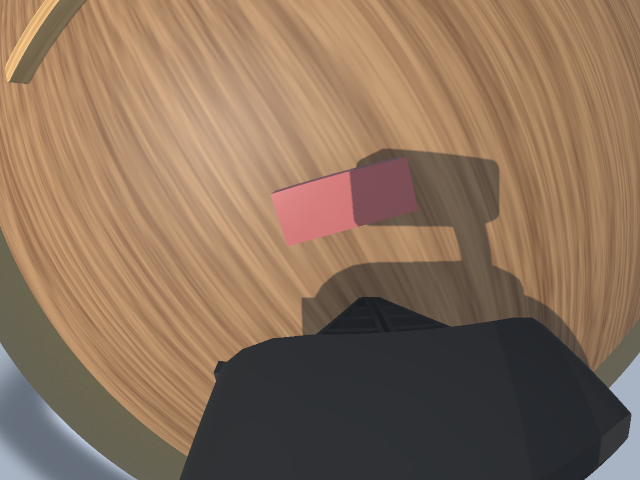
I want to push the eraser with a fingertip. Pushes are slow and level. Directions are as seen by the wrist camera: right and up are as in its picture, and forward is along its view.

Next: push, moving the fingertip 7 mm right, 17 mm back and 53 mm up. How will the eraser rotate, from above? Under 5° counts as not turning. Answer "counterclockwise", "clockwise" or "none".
counterclockwise

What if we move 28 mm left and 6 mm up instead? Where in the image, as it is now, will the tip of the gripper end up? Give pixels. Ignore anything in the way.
(308, 291)

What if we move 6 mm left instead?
(356, 303)

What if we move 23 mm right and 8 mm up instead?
(415, 286)

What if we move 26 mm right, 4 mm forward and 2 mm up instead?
(418, 296)
